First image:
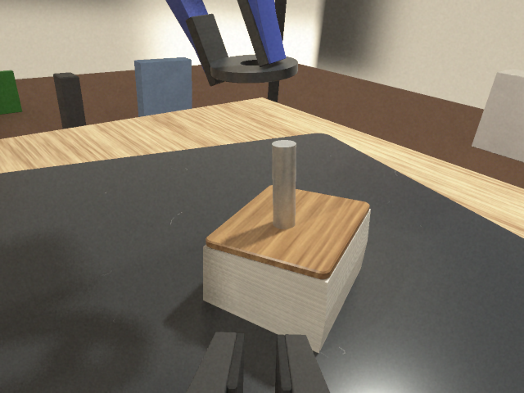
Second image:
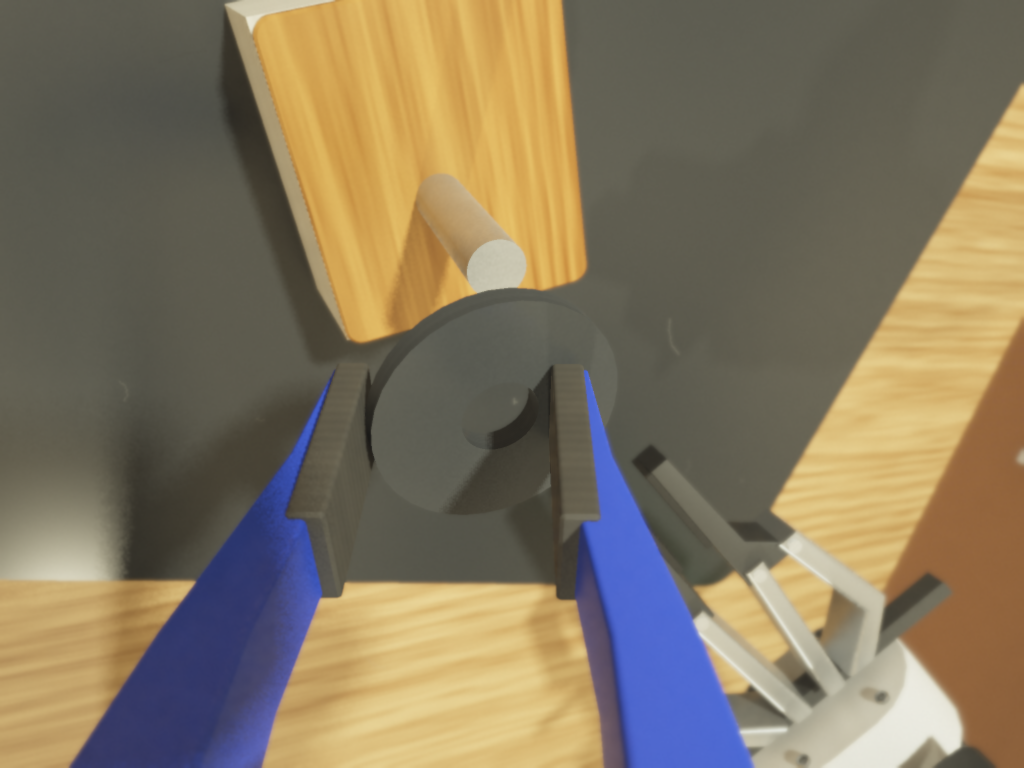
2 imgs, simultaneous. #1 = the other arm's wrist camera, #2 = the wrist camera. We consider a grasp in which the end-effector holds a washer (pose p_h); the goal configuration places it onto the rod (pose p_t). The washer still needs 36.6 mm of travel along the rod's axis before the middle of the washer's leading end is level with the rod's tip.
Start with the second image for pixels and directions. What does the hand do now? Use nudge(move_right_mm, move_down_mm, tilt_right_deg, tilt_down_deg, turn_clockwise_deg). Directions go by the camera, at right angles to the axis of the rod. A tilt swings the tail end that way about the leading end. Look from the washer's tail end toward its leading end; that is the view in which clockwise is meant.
nudge(12.7, -7.2, -3, -4, 0)
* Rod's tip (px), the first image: [284, 143]
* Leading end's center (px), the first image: [254, 72]
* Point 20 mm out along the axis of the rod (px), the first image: [283, 105]
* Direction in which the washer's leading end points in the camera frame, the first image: [0.03, 0.86, 0.50]
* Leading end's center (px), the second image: [491, 400]
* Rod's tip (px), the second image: [497, 269]
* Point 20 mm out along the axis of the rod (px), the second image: [529, 310]
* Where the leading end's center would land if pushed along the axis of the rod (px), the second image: [439, 309]
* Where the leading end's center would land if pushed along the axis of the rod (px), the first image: [256, 143]
